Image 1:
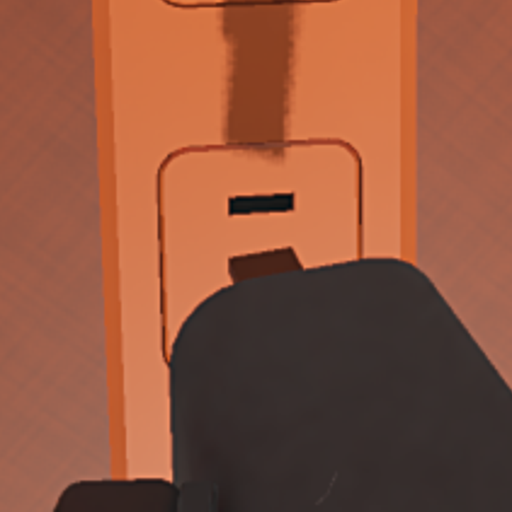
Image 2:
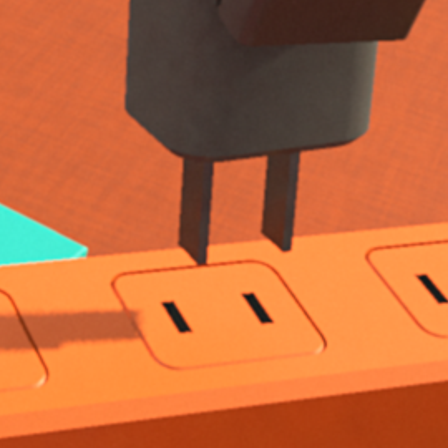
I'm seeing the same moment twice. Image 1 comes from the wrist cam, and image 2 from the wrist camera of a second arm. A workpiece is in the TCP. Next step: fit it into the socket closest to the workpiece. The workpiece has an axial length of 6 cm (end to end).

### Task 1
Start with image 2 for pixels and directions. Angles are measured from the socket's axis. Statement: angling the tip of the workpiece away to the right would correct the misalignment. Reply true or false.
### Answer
false

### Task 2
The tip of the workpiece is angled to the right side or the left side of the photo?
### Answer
It is angled to the right side.

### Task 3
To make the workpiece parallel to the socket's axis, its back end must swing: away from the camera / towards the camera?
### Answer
Towards

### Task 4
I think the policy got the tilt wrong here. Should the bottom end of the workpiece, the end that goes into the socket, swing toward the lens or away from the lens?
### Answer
away

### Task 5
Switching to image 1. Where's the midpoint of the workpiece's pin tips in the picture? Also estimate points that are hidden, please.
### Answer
[260, 319]

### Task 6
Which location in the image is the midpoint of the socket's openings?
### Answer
[262, 259]

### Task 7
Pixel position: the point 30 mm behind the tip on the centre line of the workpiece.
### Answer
[344, 507]

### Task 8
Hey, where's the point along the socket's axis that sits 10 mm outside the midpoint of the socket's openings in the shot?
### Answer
[262, 311]

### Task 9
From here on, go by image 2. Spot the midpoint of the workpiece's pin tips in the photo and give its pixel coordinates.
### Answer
[234, 250]

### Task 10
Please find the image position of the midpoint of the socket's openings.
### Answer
[217, 312]

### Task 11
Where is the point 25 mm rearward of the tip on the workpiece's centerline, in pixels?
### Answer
[247, 80]

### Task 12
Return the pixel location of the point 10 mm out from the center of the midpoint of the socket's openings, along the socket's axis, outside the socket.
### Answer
[232, 256]

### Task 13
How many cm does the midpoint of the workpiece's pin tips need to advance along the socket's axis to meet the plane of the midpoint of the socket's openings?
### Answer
1.13 cm

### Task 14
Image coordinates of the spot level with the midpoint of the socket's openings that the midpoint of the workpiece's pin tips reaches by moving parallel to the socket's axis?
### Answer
[217, 313]

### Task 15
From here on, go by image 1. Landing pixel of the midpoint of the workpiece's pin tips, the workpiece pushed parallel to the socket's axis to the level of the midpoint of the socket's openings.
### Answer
[260, 259]

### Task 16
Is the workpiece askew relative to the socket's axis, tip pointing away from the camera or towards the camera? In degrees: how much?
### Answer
Away, 3°
